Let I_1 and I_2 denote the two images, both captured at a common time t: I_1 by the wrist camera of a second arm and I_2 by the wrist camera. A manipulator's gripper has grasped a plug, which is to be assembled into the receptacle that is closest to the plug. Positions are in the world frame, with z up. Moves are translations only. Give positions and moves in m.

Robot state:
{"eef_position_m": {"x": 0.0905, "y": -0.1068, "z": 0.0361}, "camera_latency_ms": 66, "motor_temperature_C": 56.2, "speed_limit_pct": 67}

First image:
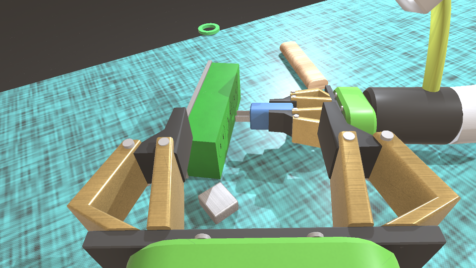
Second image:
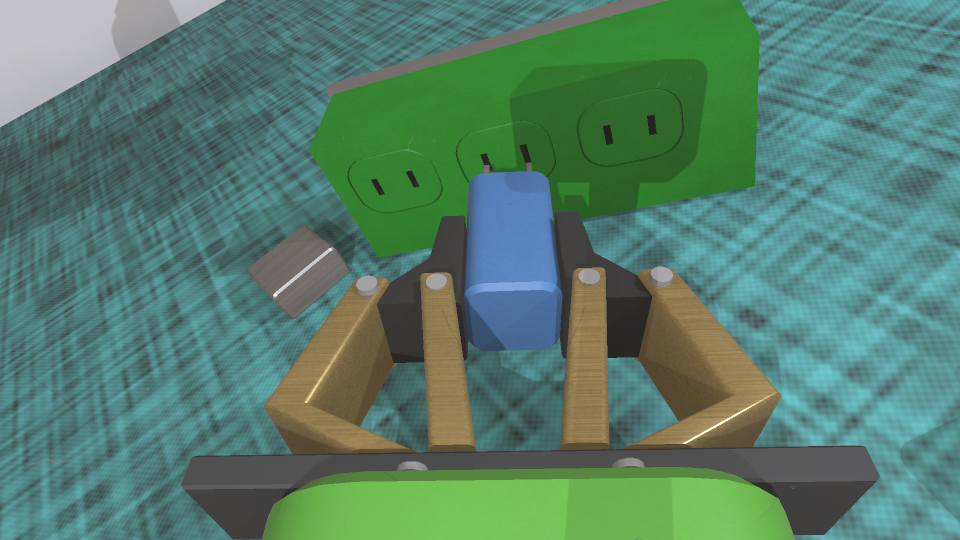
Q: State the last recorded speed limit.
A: 67%
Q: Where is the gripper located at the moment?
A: {"x": 0.0905, "y": -0.1068, "z": 0.0361}
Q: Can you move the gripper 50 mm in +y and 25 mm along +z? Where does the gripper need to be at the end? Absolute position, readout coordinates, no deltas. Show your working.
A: Now at {"x": 0.0905, "y": -0.1068, "z": 0.0361}
Move by {"x": 0.0000, "y": 0.0500, "z": 0.0250}
x: 0.0905 + 0.0000 = 0.0905
y: -0.1068 + 0.0500 = -0.0568
z: 0.0361 + 0.0250 = 0.0611
=> {"x": 0.0905, "y": -0.0568, "z": 0.0611}
